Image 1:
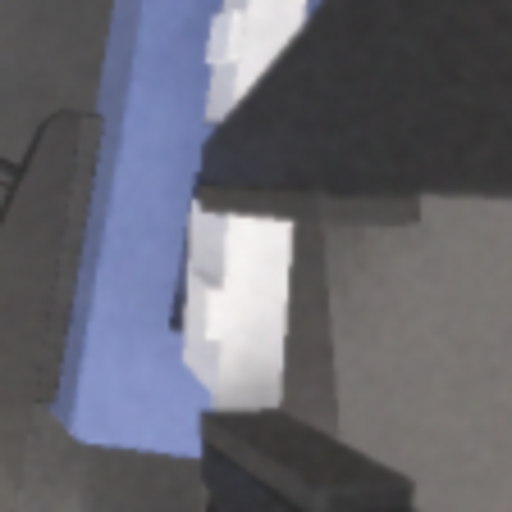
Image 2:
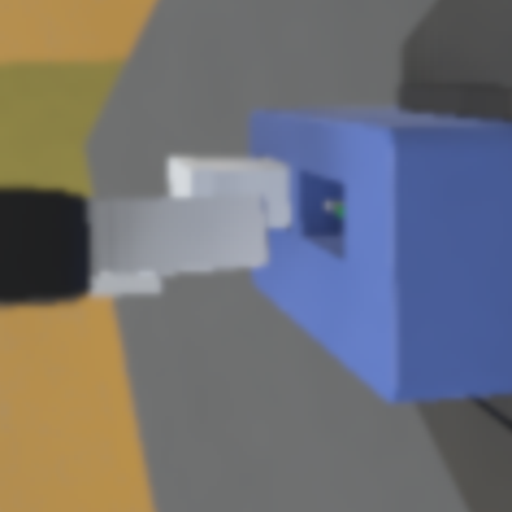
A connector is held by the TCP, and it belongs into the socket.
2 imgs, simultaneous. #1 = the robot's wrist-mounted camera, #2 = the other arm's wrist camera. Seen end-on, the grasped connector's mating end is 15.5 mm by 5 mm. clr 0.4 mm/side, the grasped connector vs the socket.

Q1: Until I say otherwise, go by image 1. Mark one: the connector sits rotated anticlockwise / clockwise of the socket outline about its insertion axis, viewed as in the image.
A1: anticlockwise
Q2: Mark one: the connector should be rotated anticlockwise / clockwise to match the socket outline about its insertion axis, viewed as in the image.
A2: clockwise
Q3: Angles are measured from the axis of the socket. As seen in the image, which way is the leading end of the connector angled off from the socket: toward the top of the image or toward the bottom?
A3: top
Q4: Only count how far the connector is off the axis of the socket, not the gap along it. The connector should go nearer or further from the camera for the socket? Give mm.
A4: Further, 1.0 mm.
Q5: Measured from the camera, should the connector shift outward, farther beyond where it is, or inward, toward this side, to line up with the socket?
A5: Outward
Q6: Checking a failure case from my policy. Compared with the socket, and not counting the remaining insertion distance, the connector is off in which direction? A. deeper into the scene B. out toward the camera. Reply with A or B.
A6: B
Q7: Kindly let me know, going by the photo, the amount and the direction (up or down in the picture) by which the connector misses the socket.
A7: Down, 2.3 mm
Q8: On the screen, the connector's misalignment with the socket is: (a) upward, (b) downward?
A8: (b) downward
